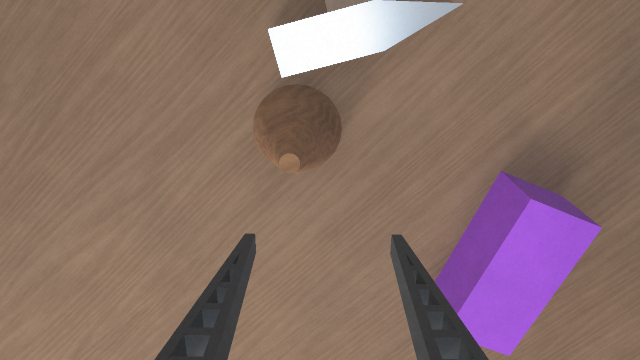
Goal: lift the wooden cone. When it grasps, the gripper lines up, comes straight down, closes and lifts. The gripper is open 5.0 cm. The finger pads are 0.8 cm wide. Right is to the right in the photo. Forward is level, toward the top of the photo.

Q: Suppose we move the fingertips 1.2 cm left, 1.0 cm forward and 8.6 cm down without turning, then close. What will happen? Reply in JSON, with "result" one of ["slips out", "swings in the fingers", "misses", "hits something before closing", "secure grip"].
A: {"result": "secure grip"}

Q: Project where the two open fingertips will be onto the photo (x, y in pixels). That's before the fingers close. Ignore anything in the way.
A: (255, 148) and (347, 148)

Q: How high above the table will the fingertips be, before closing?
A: 4.3 cm

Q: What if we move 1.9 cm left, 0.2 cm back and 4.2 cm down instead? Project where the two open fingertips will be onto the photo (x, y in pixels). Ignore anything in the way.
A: (227, 201) and (336, 201)

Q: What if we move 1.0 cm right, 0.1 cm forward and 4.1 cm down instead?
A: (290, 196) and (399, 197)
